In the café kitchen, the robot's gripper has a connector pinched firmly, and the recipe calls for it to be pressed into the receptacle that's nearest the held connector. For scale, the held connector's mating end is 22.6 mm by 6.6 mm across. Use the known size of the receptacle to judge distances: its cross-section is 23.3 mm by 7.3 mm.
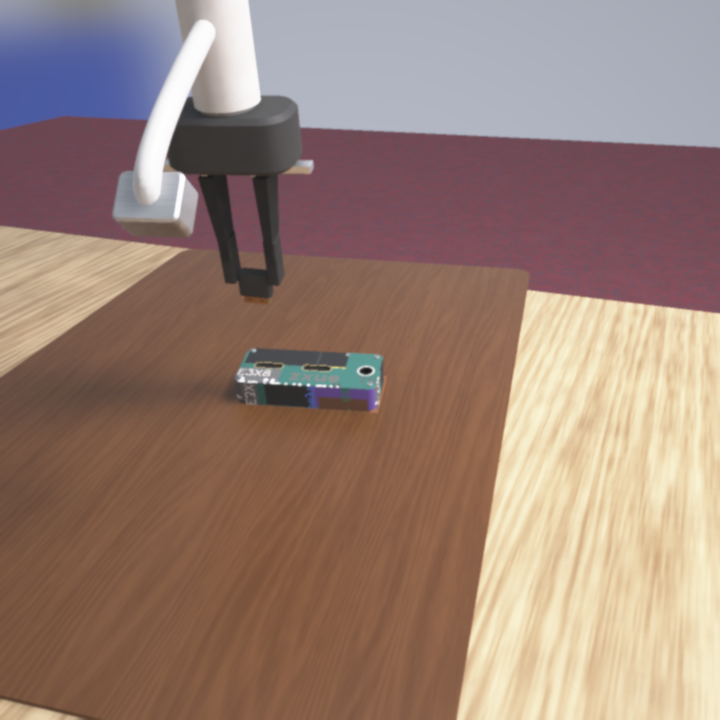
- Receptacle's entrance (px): (269, 365)
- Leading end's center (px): (257, 301)
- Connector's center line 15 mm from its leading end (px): (255, 285)
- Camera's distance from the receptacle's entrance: 62.8 cm
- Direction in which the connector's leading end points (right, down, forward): [0.01, 0.73, 0.68]
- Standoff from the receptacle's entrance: 60.5 mm
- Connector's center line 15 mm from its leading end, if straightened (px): (255, 284)
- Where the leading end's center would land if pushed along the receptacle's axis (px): (266, 365)
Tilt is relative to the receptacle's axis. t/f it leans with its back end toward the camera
true
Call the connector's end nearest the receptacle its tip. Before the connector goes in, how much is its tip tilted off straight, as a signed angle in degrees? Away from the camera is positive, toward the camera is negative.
+9°
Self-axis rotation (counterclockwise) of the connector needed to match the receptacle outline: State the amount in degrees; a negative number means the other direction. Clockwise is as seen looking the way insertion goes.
1
